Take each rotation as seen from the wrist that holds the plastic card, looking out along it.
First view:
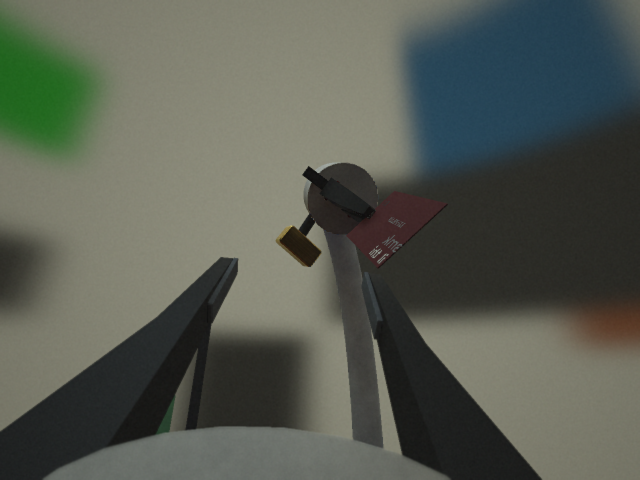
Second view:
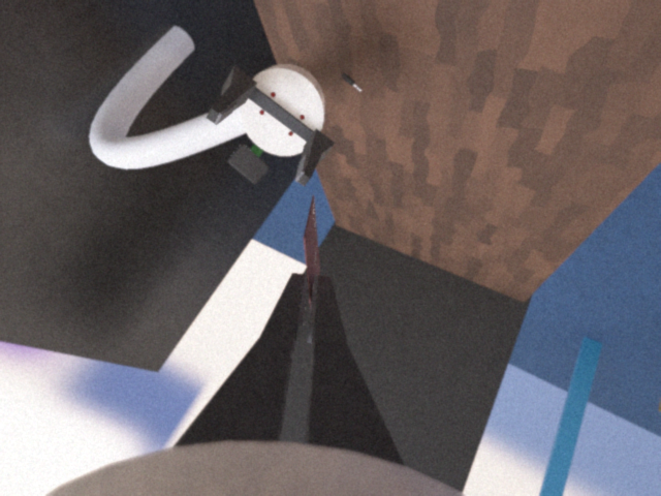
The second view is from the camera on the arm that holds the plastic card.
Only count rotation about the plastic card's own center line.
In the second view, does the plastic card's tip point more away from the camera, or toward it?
Away
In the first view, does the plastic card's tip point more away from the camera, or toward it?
Toward
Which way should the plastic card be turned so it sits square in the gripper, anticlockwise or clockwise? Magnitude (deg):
11° clockwise
